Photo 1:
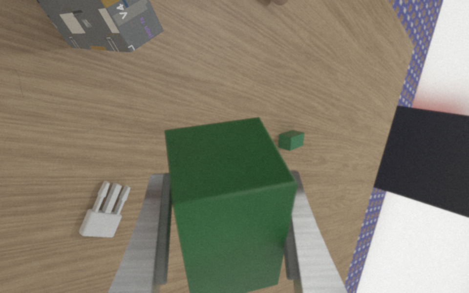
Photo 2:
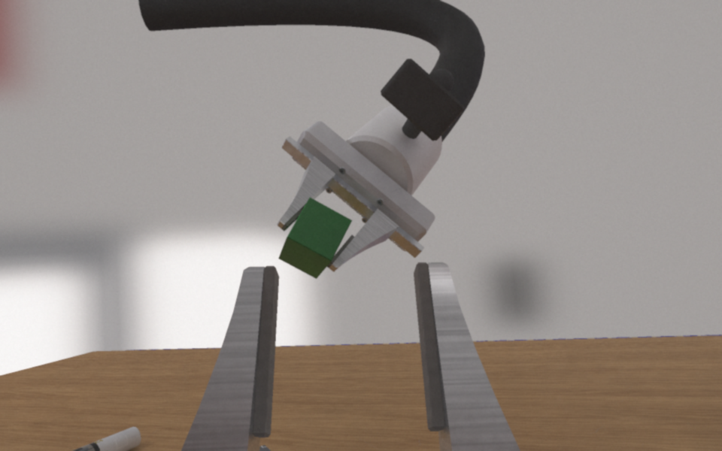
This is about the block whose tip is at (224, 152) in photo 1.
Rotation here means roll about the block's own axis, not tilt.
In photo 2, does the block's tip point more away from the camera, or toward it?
Toward

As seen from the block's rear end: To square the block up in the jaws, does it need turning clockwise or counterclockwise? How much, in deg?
Counterclockwise, 12 degrees

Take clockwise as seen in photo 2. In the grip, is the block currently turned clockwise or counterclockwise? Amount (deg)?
Counterclockwise, 12 degrees
